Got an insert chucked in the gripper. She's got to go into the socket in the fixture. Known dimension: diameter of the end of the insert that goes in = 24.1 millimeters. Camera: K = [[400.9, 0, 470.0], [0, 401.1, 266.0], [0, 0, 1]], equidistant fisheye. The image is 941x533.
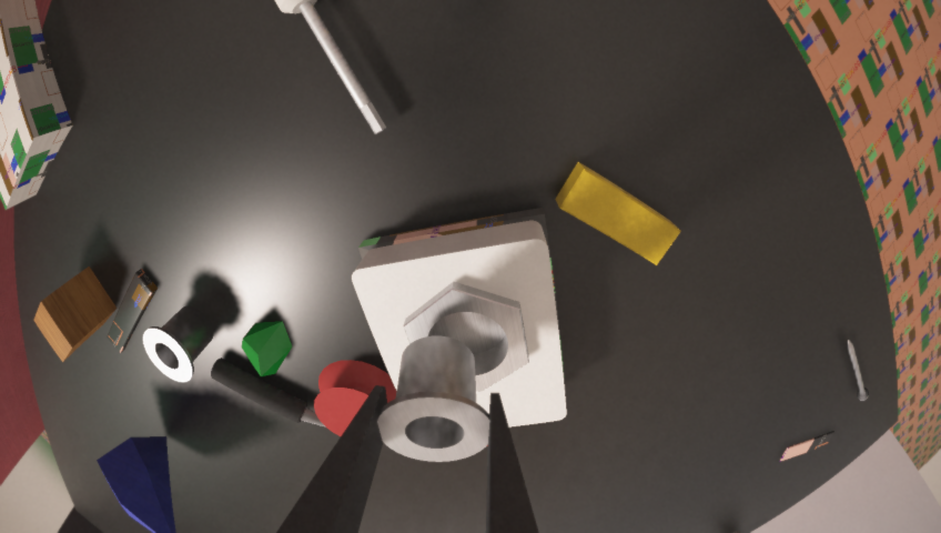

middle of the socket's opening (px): [467, 345]
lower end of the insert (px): [437, 362]
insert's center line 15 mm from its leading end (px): [436, 398]
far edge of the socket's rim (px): [462, 375]
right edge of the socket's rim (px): [507, 351]
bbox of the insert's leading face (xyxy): [401, 335, 474, 386]
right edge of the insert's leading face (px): [474, 365]
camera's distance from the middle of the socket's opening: 13.7 cm
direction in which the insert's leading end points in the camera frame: [-0.02, -0.54, 0.84]
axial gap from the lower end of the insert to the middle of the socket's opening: 8.5 mm
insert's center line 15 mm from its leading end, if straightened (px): [431, 395]
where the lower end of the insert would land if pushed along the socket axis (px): [440, 347]
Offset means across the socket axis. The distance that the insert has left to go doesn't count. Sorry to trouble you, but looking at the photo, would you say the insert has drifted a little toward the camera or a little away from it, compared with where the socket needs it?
away
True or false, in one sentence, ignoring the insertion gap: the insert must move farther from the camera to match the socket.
False, it must not move farther from the camera.
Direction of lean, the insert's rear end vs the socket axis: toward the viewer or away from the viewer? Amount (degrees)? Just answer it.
5 degrees away
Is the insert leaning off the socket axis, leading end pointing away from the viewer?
no
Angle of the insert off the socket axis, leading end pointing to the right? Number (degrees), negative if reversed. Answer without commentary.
-5
